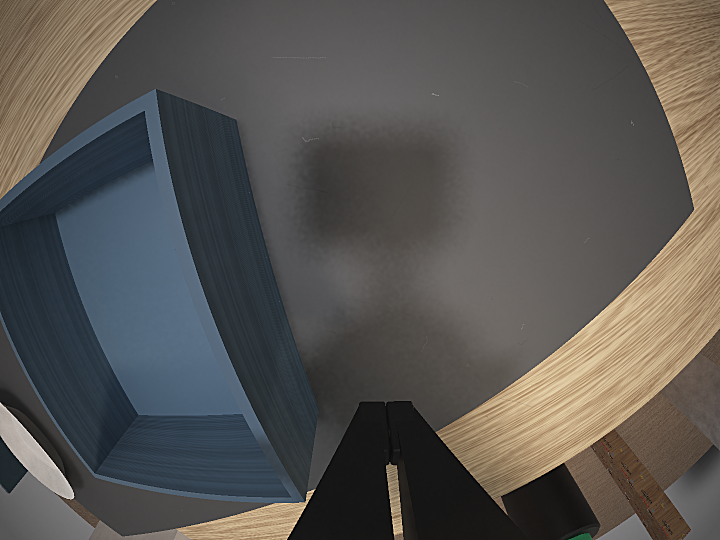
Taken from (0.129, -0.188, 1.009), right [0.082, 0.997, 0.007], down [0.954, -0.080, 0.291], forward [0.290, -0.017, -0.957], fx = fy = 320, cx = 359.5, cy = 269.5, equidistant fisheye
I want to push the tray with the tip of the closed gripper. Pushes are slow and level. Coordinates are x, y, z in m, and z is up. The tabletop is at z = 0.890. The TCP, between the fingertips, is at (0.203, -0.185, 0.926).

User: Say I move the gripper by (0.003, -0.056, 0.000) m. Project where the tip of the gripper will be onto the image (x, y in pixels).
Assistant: (230, 416)

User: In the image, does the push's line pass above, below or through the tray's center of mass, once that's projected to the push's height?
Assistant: Below it

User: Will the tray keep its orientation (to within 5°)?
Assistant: No.

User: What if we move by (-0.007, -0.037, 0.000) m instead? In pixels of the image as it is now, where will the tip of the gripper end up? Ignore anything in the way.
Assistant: (274, 397)

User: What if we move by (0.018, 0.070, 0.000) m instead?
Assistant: (556, 412)

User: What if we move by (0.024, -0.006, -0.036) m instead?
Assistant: (368, 396)

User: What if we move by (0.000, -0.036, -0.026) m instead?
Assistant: (292, 370)

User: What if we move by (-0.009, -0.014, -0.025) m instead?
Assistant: (344, 351)

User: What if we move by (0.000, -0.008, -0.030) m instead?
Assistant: (361, 362)

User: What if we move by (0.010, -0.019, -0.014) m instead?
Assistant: (334, 406)
